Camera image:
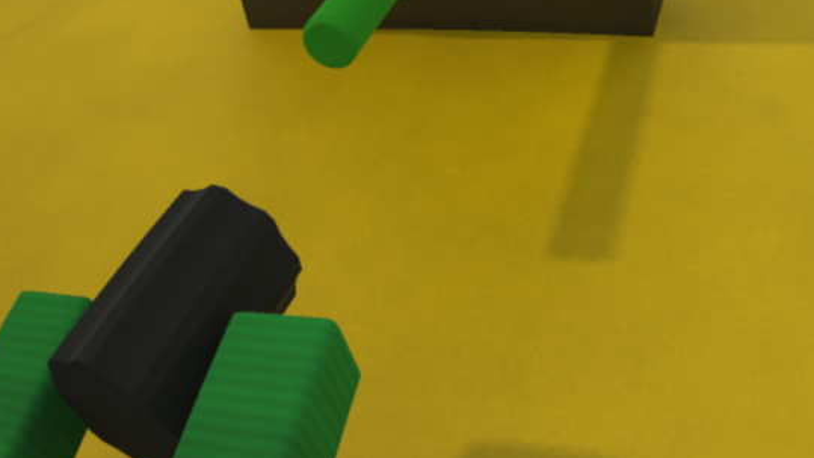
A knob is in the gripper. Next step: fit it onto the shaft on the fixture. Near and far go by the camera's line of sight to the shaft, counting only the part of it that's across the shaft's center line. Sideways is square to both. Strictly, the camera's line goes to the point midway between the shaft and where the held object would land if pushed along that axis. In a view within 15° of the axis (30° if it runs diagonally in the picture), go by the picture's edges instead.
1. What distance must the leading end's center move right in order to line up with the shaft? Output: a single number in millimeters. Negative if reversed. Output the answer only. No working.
-3.7
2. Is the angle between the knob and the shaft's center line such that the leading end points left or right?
Right
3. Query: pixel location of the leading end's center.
(238, 243)
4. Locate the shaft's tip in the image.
(327, 45)
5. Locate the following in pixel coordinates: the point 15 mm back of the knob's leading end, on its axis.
(151, 365)
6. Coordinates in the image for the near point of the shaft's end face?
(338, 29)
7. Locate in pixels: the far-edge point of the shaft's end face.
(316, 61)
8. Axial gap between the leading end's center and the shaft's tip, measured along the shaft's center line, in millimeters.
29.6 mm
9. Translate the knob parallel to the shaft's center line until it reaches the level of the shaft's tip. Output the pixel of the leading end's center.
(354, 61)
